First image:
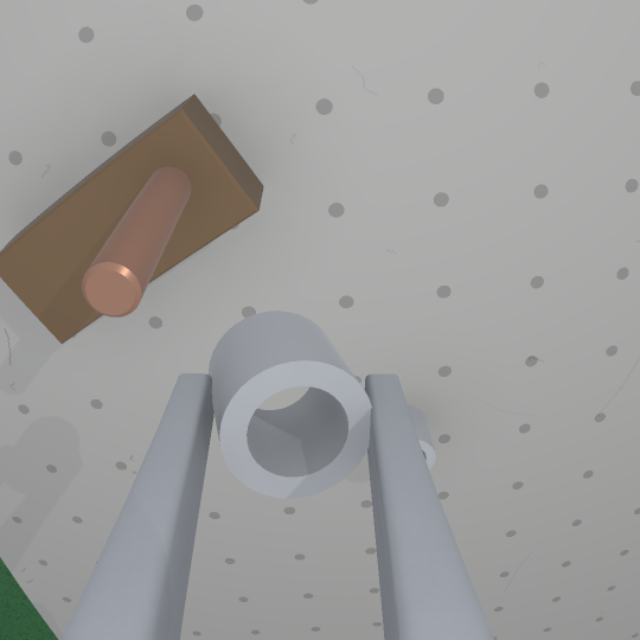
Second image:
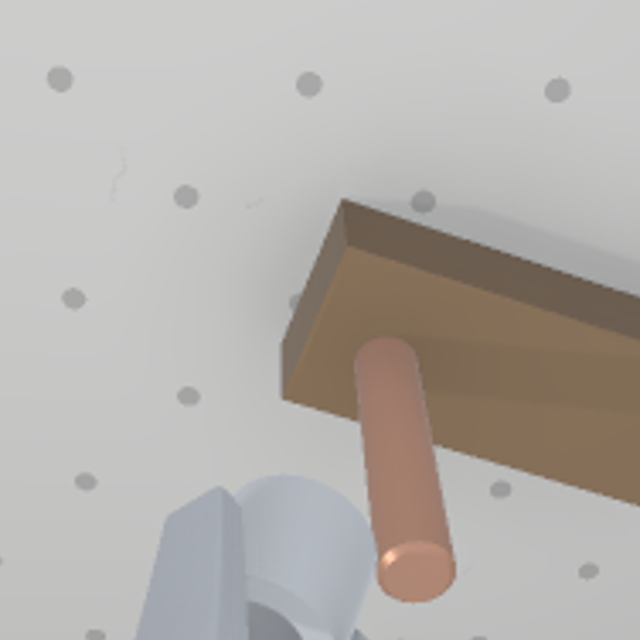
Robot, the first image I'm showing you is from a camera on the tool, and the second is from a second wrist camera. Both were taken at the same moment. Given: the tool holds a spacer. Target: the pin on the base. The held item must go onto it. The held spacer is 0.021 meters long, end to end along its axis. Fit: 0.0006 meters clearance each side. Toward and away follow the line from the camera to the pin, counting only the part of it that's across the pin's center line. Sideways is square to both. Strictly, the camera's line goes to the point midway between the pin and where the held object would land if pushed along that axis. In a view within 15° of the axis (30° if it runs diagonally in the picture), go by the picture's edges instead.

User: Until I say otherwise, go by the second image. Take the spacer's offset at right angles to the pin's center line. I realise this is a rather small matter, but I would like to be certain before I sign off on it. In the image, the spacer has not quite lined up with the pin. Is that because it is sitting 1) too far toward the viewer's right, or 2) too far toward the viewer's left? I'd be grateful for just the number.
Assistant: 2

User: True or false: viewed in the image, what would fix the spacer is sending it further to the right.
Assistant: True

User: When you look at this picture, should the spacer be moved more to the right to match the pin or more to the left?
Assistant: right

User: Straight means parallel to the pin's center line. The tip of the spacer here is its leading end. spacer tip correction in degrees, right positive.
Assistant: -16

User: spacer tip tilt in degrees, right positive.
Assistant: 16

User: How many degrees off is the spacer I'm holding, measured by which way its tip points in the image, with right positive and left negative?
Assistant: 16°

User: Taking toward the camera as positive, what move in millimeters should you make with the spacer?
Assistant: -31 mm

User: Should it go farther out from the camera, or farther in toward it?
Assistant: Farther out from the camera, 31 mm.

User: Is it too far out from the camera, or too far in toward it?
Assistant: Too far in toward the camera, 31 mm.

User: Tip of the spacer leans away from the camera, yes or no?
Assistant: Yes

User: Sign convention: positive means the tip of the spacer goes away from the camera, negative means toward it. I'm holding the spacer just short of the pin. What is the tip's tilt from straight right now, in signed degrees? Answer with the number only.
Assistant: 5
